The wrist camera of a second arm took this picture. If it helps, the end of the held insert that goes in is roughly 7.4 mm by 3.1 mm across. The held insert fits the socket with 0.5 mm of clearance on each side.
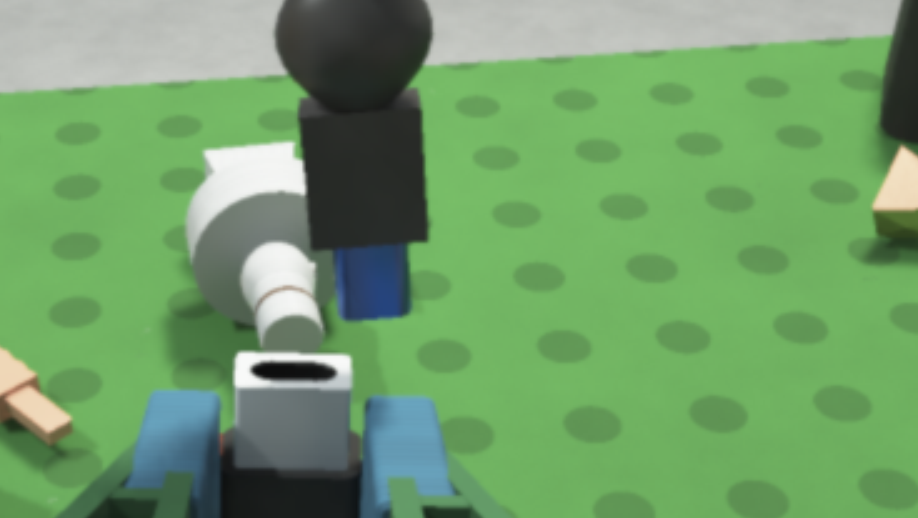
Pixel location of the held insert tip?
(375, 313)

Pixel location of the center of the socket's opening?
(293, 370)

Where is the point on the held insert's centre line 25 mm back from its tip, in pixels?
(355, 60)

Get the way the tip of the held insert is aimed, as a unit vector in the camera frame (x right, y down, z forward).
[0.08, 0.85, 0.52]

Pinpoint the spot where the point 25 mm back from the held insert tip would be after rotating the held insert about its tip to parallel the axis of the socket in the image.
(389, 61)

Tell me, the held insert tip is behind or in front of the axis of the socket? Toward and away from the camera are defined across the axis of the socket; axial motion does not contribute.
behind

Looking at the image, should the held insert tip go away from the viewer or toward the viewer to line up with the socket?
toward

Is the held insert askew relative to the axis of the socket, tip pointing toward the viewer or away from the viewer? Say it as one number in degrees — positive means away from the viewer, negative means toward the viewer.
-1

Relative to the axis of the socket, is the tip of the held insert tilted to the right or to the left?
right

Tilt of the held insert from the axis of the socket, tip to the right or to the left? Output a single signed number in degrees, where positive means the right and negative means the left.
7
